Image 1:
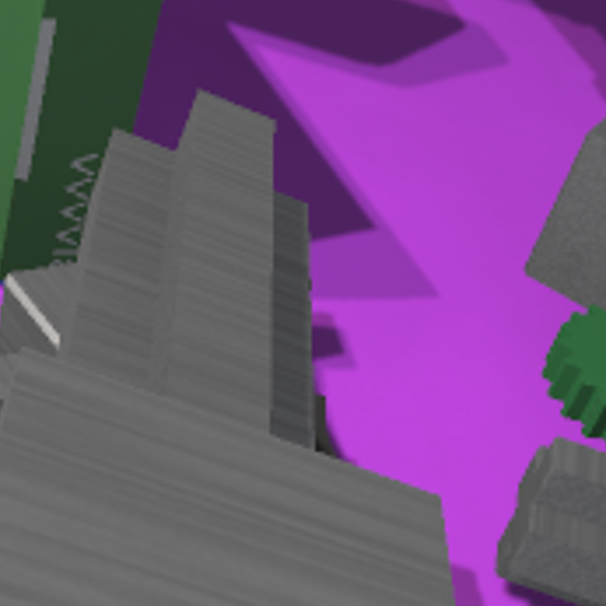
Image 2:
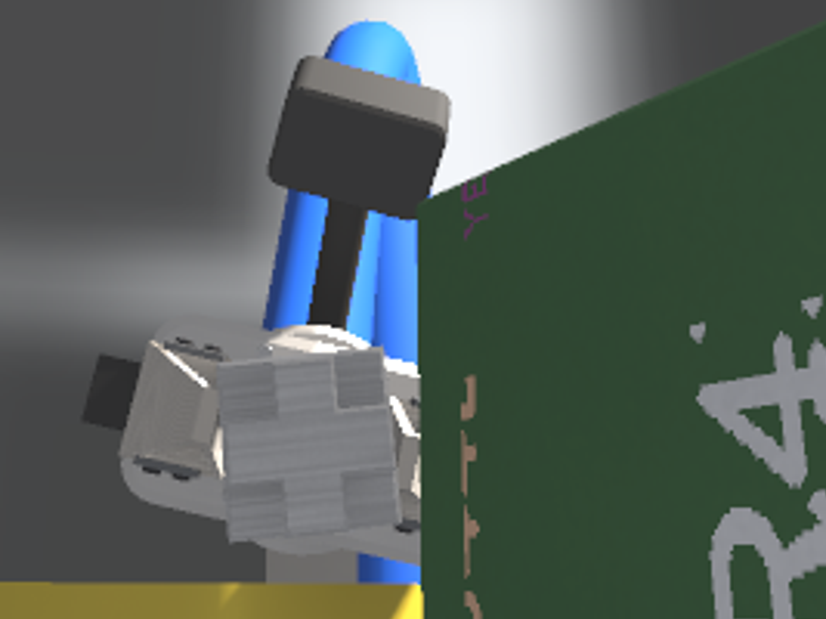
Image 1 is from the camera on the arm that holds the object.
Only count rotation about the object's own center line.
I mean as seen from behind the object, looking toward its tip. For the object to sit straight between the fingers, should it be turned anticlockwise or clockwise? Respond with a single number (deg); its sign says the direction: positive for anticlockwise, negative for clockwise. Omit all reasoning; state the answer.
18

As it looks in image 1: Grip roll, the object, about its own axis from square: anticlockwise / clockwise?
clockwise
